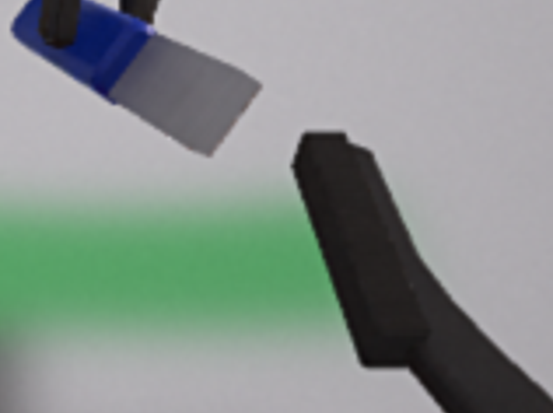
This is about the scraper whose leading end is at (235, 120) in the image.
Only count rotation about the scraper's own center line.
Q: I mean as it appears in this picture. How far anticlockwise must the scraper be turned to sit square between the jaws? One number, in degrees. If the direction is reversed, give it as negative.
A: 15.7
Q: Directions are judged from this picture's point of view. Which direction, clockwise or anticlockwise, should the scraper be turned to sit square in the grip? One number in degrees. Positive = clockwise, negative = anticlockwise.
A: -15.7
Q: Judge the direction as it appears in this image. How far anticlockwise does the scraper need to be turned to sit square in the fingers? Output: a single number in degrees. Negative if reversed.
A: 15.7
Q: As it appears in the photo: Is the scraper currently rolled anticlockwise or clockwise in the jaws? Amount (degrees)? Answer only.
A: clockwise, 15.7°
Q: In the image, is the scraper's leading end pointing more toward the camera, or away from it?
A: toward
